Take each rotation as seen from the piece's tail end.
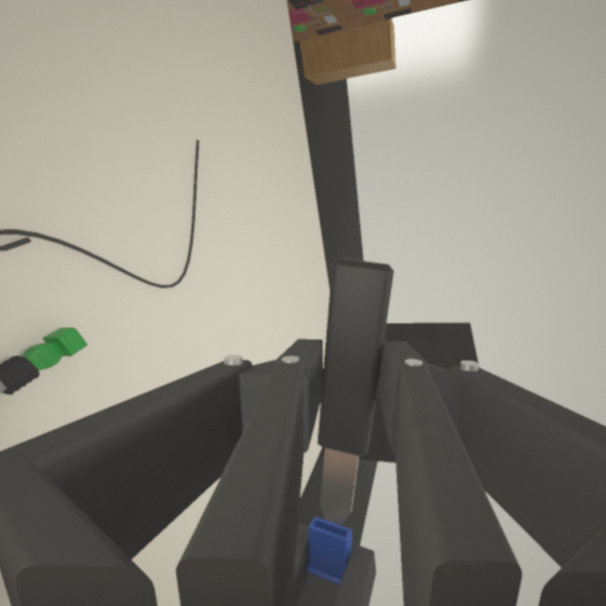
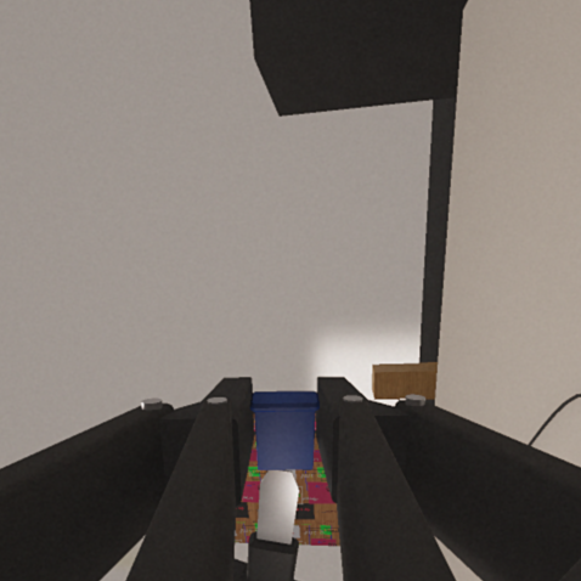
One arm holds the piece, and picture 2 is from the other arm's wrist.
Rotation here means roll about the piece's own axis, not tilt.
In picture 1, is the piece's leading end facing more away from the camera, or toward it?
away
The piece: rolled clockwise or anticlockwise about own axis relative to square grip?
clockwise
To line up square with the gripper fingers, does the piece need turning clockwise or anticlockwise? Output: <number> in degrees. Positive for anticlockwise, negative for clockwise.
13
